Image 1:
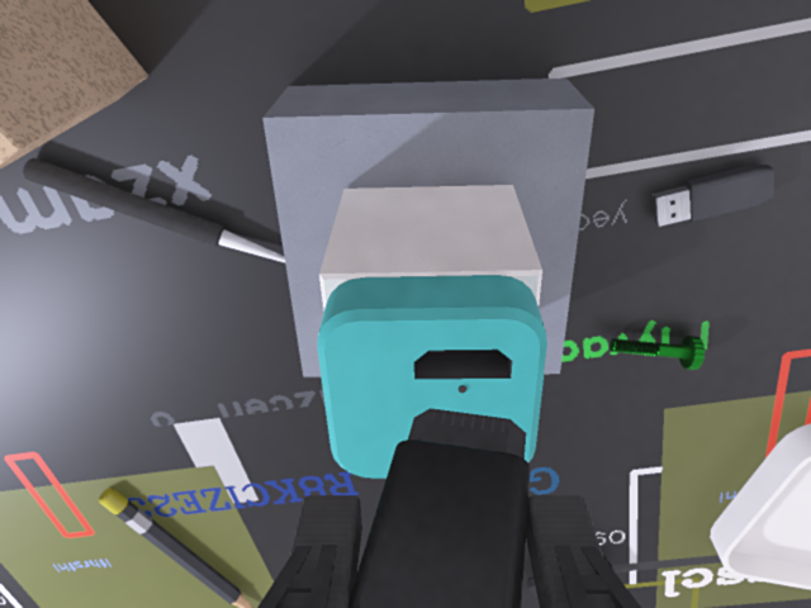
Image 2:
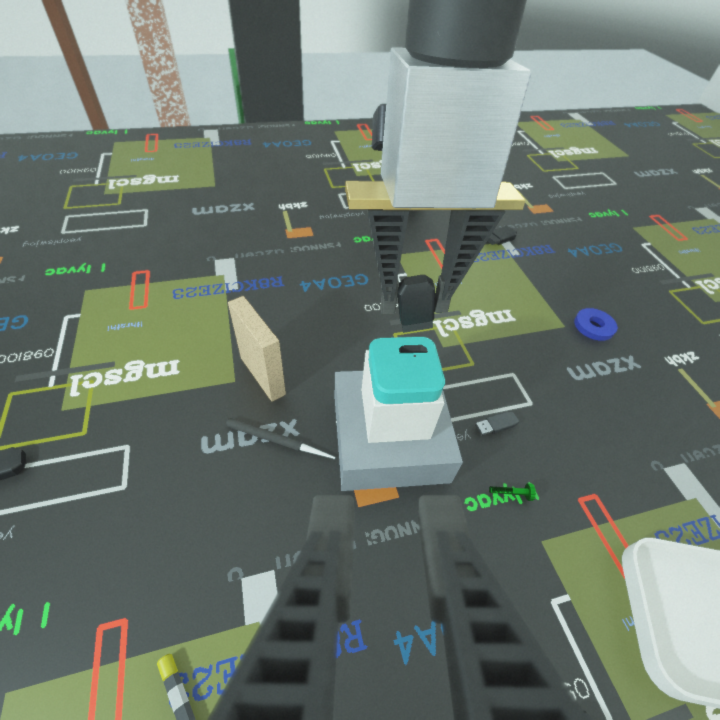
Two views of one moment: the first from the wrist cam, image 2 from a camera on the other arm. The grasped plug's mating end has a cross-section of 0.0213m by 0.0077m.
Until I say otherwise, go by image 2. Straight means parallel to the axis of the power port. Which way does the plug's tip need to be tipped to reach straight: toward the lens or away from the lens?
Toward the lens, by 7°.
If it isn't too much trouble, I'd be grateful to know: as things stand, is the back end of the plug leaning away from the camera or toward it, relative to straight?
Toward
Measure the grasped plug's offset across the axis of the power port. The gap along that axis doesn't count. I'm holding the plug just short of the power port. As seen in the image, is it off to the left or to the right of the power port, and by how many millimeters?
To the left, 1 mm
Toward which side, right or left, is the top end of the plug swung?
left
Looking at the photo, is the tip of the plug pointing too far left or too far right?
It's pointing too far right.
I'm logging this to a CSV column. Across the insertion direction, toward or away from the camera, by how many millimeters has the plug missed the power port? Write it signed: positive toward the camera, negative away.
-2
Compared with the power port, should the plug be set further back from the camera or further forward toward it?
Further forward
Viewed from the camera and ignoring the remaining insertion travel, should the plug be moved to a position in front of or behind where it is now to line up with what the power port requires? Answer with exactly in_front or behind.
in_front
